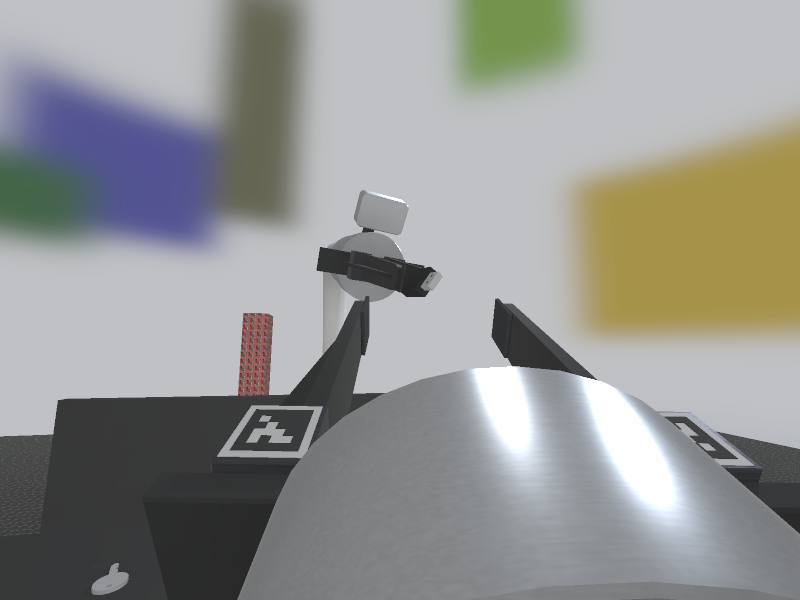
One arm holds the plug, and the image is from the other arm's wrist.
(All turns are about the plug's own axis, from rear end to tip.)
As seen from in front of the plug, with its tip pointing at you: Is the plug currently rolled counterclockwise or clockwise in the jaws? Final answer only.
clockwise
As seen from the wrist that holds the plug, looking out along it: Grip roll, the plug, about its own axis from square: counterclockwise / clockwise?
counterclockwise
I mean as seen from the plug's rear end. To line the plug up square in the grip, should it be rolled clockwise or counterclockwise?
clockwise
